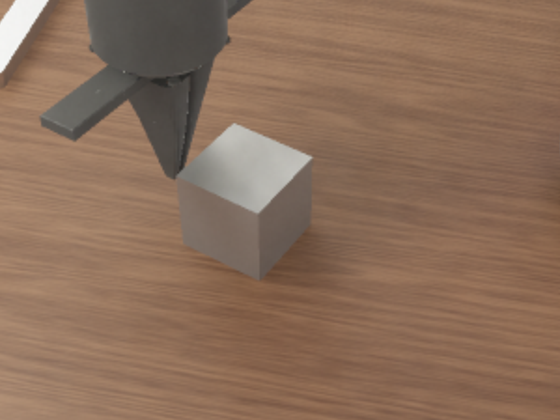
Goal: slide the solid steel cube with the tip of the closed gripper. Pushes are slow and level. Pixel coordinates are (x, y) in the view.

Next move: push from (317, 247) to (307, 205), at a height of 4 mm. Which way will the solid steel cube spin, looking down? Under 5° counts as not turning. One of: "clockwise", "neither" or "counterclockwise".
counterclockwise
